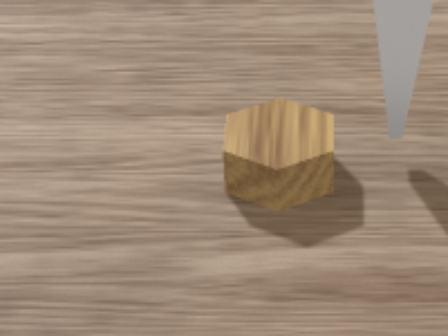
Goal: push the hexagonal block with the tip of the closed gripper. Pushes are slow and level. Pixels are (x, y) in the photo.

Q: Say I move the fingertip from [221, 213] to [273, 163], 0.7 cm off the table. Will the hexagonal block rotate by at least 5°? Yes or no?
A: No
